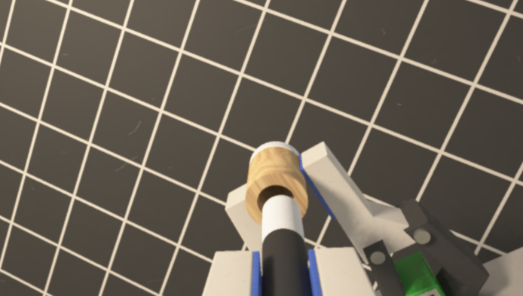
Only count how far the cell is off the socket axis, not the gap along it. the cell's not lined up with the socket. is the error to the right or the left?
to the right
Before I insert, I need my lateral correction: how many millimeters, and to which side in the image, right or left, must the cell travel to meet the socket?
1.4 mm, left
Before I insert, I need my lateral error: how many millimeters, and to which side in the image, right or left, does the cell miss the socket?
1.4 mm, right
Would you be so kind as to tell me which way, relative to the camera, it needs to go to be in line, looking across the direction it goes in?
Away from the camera
